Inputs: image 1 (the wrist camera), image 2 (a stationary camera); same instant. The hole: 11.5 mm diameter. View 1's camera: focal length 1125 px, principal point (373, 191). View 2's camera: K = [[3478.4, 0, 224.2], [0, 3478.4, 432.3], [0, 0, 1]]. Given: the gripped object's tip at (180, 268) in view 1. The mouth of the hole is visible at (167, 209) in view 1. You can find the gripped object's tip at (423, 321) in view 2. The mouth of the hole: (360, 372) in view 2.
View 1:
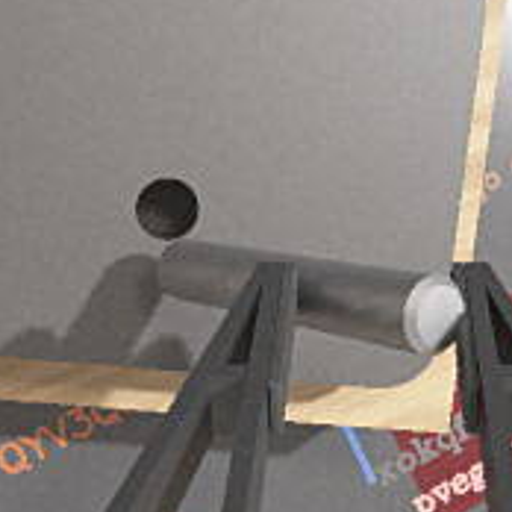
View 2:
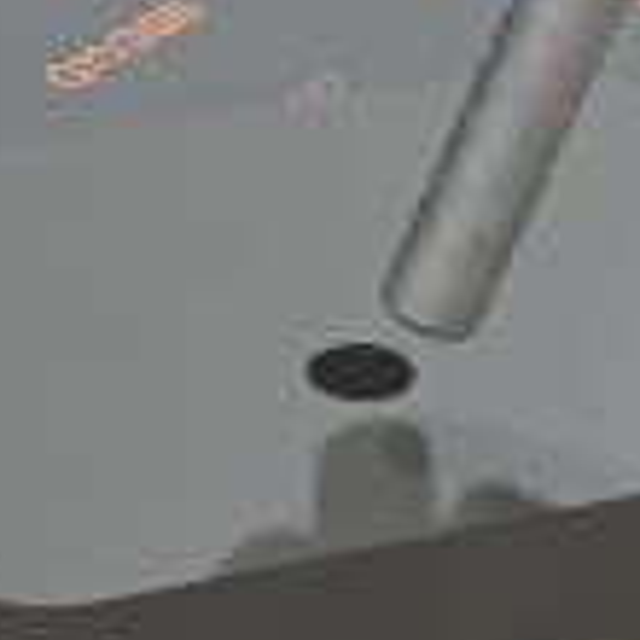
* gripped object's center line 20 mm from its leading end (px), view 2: (505, 143)
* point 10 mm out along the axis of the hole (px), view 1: (173, 212)
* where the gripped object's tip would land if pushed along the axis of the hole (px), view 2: (417, 415)
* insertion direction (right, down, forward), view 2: [-0.02, 0.84, 0.55]
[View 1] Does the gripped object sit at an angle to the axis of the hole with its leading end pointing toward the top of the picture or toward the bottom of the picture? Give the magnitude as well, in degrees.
1° up
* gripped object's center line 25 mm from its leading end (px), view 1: (262, 283)
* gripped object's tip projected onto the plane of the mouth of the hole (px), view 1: (173, 261)
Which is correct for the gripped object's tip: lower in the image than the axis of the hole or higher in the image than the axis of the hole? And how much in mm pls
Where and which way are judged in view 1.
10 mm lower
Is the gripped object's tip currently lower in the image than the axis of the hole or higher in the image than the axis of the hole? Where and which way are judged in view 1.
lower
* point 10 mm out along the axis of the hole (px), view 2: (364, 288)
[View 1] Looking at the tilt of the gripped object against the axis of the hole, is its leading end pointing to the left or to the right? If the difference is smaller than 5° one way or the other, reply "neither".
left
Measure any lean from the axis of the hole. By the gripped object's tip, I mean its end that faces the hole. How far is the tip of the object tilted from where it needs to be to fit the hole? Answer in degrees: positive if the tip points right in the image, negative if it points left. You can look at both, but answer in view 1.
-24°
